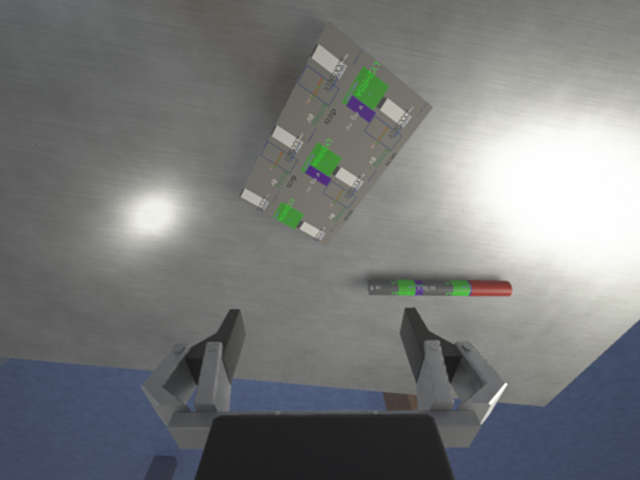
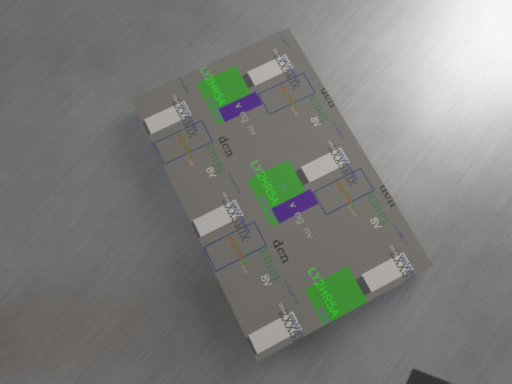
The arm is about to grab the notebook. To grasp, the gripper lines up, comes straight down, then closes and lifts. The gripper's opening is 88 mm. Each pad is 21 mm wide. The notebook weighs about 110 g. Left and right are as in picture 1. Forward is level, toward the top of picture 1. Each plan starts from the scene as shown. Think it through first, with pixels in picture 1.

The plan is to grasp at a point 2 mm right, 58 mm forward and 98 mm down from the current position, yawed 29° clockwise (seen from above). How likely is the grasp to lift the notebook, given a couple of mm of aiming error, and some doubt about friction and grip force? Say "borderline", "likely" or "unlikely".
Open fingertips: (270, 139) and (372, 194)
Their height above the table: 14 mm
Way in: clear.
Between the pads: nothing. They close 2 mm short of it.
Answer: unlikely

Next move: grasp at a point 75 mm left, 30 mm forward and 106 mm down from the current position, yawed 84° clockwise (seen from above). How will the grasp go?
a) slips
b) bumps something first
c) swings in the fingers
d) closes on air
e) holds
Open fingertips: (216, 145) and (245, 243)
Their height above the table: 5 mm
Way in: clear.
The fingers overlap it by 7 mm from their tips.
They meet a corner or a slope.
That's too steep for friction to hold.
Answer: a
